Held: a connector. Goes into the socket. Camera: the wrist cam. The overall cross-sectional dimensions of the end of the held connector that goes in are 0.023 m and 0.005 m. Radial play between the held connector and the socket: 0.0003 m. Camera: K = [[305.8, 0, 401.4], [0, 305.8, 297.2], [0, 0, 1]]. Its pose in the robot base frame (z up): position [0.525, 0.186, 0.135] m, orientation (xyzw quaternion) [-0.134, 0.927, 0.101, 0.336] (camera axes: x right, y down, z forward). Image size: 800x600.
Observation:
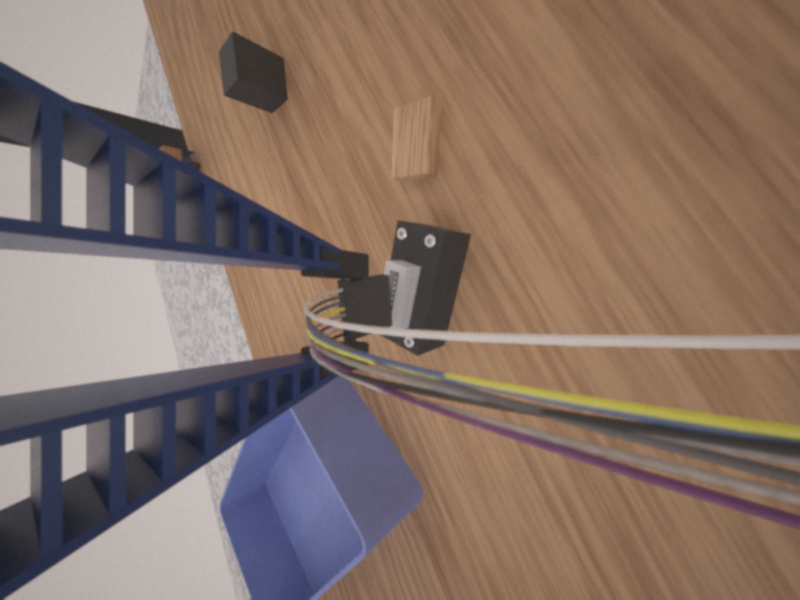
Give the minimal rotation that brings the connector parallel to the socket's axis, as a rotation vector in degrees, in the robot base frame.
[7, -2, 0]
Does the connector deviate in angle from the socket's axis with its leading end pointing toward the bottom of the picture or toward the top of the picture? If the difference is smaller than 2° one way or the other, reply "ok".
Up
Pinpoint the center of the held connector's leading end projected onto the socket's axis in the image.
[384, 296]
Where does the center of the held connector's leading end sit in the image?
[387, 300]
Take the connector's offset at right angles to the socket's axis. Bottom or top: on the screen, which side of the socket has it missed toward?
bottom
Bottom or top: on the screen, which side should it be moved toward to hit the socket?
top
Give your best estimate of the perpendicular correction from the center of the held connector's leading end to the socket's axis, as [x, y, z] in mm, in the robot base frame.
[2.1, -0.7, 0.0]
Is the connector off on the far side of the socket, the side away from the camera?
No
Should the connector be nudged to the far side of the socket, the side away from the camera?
Yes
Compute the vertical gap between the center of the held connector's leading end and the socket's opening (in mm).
4.0
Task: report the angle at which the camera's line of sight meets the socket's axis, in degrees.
43
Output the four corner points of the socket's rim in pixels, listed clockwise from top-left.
[390, 269], [399, 272], [390, 322], [381, 318]
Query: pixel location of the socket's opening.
[390, 296]
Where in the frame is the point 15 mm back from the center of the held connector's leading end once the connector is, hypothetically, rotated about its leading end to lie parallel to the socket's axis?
[361, 303]
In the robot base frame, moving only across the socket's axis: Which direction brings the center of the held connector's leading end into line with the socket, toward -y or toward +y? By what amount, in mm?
0.7 mm -y
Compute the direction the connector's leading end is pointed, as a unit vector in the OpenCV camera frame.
[0.69, -0.19, 0.70]
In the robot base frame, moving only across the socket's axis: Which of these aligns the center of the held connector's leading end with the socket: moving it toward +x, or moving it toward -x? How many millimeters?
2.1 mm +x
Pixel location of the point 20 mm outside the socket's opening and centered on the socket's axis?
[356, 300]
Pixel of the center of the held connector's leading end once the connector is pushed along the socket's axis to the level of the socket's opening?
[393, 299]
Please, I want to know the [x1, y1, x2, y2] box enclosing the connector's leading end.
[381, 273, 393, 325]
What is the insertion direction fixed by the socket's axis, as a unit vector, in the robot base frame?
[0.00, 0.00, -1.00]
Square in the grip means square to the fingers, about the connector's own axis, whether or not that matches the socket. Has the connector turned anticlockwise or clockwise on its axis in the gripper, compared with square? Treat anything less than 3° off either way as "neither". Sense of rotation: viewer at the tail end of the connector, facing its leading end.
Clockwise
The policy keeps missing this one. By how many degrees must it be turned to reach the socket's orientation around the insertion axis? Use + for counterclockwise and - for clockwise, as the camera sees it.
-14°
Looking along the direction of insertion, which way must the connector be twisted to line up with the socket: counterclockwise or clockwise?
clockwise
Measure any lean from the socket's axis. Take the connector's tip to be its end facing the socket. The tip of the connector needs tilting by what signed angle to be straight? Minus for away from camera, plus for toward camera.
-5°
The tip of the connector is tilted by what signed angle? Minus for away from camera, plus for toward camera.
+5°
